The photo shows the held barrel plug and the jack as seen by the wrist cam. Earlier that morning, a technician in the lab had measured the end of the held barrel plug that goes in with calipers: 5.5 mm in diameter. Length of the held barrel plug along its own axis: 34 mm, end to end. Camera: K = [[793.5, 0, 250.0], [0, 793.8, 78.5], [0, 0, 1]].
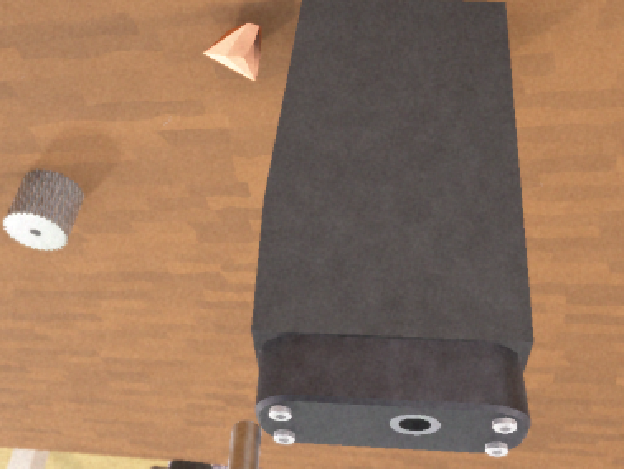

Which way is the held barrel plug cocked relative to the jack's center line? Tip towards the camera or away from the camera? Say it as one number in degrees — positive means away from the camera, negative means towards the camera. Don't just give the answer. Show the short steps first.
If it were straight, the held barrel plug would be seen about 69° from end-on
It's seen about 58° from end-on
Its back end leans 69 - 58 = 11° towards the camera, so its tip points away from the camera
Answer: 11
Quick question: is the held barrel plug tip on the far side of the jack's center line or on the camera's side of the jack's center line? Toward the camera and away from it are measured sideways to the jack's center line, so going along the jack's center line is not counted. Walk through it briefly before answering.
Tip at (247, 426), jack at (414, 424)
Gap along the axis ≈ 6.6 mm
Pushed straight in, it lands at (250, 391)
Its miss has a component of 23.0 px towards the camera
Scale that way ≈ 2.13 px/mm
Offset = 23.0 / 2.13 = 10.8 mm
Answer: Camera's side
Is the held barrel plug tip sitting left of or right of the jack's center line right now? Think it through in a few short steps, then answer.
Tip at (247, 426), jack at (414, 424)
Gap along the axis ≈ 6.6 mm
Pushed straight in, it lands at (250, 391)
Its miss has a component of 165.2 px left
Scale that way ≈ 5.2 px/mm
Offset = 165.2 / 5.2 = 31.8 mm
Answer: Left
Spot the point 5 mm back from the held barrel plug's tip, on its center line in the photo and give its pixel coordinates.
(244, 451)
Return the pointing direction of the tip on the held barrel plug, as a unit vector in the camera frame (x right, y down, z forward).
[0.09, -0.55, 0.83]
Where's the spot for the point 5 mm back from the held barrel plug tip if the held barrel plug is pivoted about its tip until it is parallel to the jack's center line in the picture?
(244, 454)
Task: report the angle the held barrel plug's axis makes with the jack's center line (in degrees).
12°
